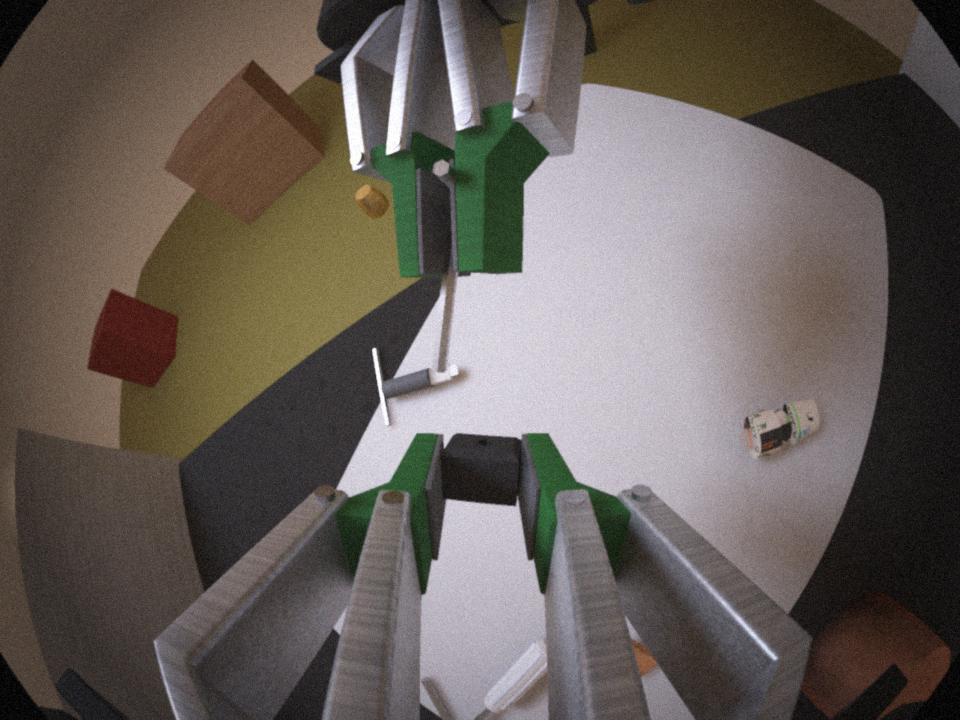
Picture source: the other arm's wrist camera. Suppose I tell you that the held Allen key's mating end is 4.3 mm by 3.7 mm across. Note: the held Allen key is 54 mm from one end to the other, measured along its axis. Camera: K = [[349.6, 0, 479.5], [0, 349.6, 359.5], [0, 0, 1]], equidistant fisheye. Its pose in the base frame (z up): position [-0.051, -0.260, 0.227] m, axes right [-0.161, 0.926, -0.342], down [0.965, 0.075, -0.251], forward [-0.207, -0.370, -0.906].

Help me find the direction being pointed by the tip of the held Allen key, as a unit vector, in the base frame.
[0.92, -0.12, -0.38]
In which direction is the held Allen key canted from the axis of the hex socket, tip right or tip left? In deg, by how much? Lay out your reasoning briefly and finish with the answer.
Tip at (439, 371)
30 mm back along its center line: (451, 265)
If it were straight, that would be at (438, 265)
The difference has a component of 12.7 px right
At about 3.62 px/mm, that's 12.7 / 3.62 = 3.5 mm
Its back end leans asin(3.5 / 30) = 7° that way, so its tip points left
Final answer: 7° left
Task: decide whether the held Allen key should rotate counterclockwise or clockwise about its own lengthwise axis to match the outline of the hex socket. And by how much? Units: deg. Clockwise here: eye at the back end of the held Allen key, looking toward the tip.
Hard to tell from this view: somewhere between 6° clockwise and 25° counterclockwise. A closer look or another angle would help.
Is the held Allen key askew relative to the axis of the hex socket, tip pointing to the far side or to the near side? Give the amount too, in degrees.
1° to the far side
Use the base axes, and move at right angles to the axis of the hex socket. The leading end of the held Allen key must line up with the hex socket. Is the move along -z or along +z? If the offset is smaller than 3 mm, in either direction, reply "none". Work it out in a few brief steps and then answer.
Move right ≈ 12.9 mm, along [-0.17, 0.91, -0.39]
Move to the far side ≈ -7.8 mm, along [-0.38, -0.42, -0.82]
z: 12.9 × -0.39 + -7.8 × -0.82 = 1.4 mm
Final answer: none
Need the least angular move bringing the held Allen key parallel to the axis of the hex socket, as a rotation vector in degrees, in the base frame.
[3, 2, 6]
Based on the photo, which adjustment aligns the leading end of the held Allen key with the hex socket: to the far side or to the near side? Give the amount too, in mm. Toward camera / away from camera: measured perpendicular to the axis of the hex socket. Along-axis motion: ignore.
7.8 mm to the near side
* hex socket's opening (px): (485, 442)
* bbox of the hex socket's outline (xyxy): [478, 439, 493, 445]
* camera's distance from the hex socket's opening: 9.9 cm
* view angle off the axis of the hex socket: 65°
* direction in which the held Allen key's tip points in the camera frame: [-0.13, 0.97, 0.20]
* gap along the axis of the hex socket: 18.8 mm
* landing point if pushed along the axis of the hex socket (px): (440, 432)
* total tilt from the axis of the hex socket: 7°
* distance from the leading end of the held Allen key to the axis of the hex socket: 15.1 mm
